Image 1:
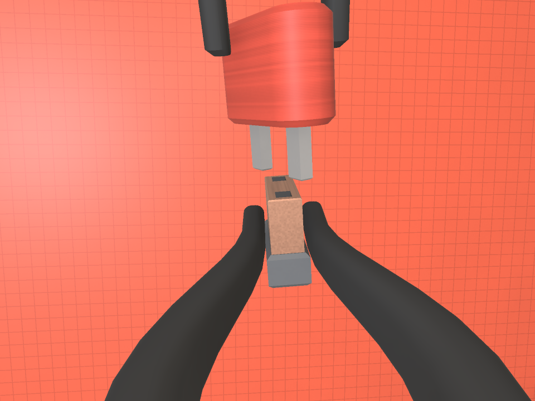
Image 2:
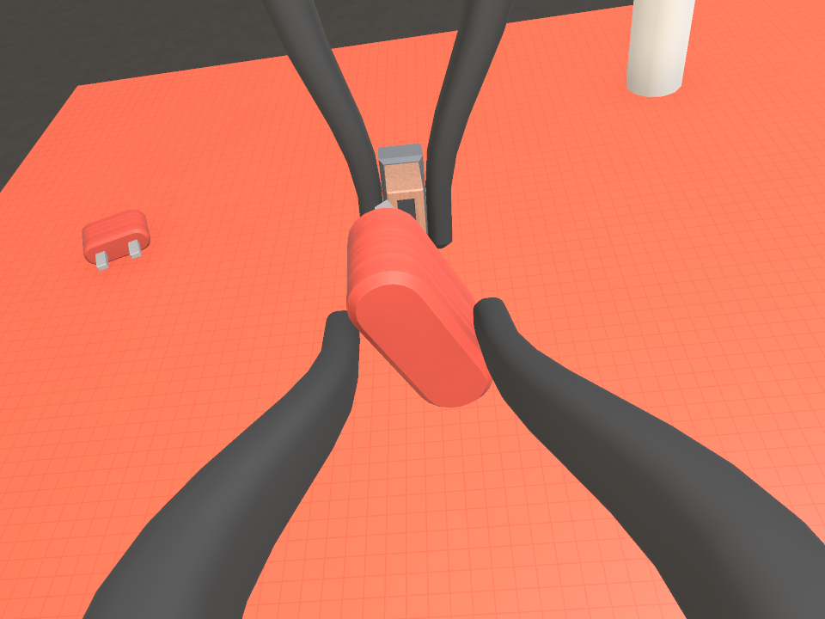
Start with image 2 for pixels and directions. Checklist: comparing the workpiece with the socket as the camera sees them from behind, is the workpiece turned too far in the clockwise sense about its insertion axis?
No
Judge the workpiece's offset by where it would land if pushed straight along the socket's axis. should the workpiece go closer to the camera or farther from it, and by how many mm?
farther from the camera, 5 mm
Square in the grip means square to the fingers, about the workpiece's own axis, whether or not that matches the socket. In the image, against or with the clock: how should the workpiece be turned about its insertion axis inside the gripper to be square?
with the clock
